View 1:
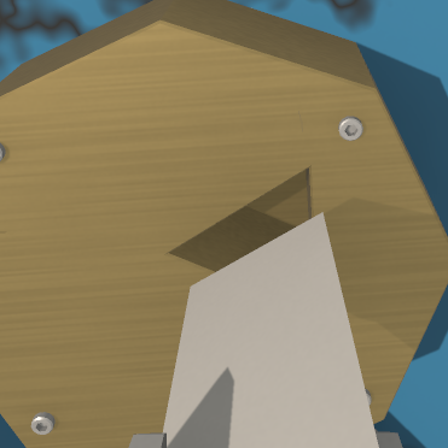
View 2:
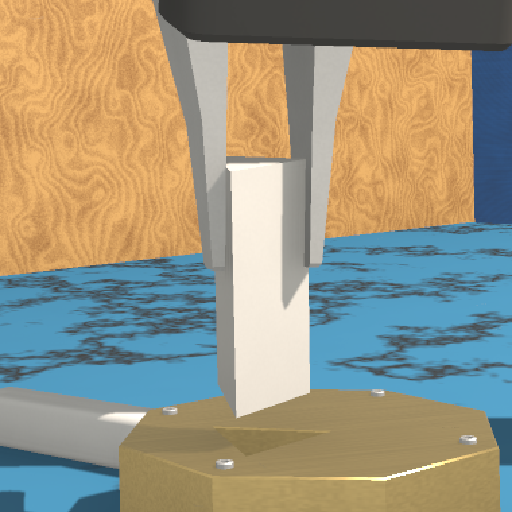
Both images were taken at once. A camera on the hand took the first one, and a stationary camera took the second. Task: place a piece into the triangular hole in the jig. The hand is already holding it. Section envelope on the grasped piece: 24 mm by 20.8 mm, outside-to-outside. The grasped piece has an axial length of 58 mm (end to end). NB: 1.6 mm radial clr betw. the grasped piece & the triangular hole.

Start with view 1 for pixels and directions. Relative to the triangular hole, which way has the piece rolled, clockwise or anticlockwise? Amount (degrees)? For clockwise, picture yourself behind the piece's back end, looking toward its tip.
clockwise, 5 degrees
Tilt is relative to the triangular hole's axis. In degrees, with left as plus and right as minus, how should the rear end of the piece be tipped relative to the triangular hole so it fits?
+2°
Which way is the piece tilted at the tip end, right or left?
Left
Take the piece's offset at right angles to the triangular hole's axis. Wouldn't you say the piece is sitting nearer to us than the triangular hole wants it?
Yes
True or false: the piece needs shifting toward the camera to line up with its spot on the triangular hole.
False
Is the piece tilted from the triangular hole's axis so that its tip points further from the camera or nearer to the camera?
further
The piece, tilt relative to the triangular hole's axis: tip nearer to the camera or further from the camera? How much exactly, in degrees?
further, 8 degrees
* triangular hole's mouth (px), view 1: (265, 247)
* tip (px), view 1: (277, 284)
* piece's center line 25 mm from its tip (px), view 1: (285, 412)
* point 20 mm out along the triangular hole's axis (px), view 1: (263, 340)
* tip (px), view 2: (254, 397)
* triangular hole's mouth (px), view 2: (263, 437)
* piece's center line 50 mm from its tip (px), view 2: (250, 195)
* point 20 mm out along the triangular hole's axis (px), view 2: (261, 355)
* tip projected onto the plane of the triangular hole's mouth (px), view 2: (255, 438)
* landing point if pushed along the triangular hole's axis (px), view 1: (277, 243)
